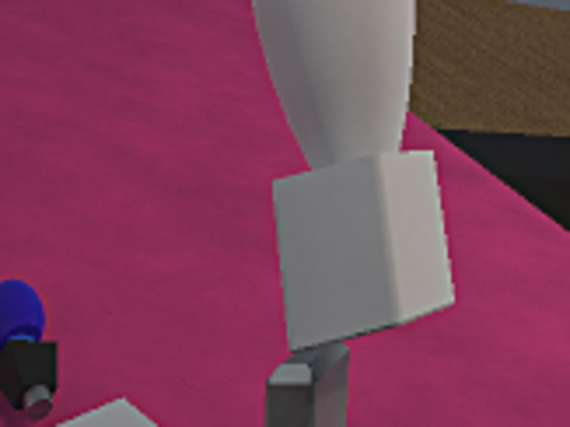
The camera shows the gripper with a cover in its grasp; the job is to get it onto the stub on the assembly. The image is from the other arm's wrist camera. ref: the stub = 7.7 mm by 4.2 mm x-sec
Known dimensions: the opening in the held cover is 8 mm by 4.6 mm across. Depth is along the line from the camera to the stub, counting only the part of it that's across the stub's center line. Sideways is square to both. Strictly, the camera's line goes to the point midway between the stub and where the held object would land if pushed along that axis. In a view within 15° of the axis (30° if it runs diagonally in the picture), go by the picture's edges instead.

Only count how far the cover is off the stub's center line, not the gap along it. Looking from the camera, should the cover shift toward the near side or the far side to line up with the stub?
Far side
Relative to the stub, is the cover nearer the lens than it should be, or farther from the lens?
Nearer
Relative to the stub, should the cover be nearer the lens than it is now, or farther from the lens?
Farther
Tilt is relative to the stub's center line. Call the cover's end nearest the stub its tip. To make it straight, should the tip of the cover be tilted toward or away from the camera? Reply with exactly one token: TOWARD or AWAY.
AWAY
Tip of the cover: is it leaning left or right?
Right.
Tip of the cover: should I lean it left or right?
Left.
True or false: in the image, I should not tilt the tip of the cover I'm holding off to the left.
False
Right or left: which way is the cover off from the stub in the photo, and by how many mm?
Right, 5.0 mm
